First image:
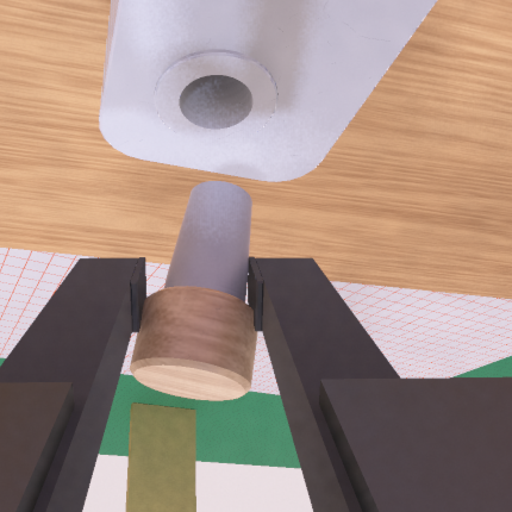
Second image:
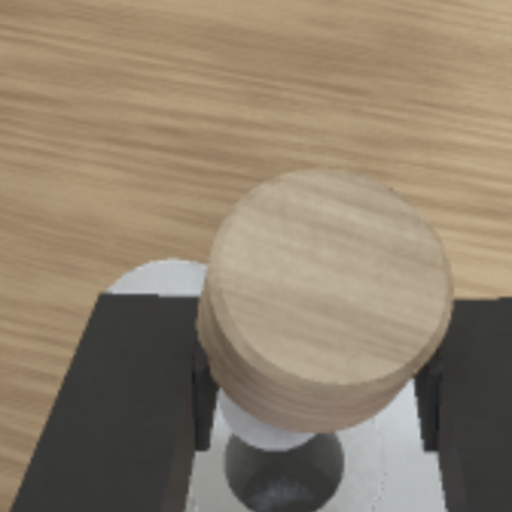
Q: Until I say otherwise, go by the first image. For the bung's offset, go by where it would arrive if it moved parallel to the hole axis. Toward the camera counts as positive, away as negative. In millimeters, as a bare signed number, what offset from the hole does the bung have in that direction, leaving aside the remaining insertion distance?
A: -3.3

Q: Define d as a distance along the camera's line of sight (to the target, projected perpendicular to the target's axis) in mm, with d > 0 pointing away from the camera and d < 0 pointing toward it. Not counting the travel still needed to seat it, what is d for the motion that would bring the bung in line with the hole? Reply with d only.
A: -3.3

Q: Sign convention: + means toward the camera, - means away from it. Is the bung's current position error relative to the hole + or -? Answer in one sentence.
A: The error is -.

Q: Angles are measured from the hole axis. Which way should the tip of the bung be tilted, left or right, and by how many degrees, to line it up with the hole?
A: Left, 9.5 degrees

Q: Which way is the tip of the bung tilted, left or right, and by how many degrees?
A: Right, 9.5 degrees
